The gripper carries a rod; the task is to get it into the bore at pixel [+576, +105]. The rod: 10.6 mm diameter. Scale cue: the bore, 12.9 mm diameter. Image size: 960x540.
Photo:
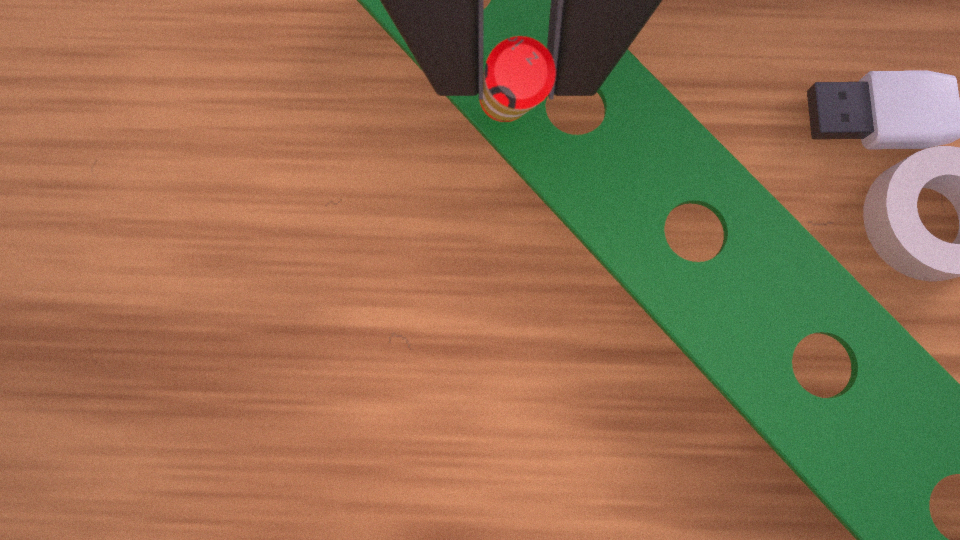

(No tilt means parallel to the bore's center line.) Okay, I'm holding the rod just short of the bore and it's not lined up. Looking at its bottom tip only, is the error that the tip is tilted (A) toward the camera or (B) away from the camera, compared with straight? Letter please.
B
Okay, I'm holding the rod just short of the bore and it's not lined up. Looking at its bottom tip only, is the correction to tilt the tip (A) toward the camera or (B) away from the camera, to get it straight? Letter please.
A
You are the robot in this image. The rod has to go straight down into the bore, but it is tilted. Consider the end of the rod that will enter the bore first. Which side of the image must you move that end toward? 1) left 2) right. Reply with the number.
2
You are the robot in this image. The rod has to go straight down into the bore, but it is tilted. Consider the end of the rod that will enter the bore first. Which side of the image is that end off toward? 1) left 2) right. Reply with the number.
1
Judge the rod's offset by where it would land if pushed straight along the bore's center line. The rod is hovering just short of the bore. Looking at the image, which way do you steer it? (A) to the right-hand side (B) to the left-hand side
A
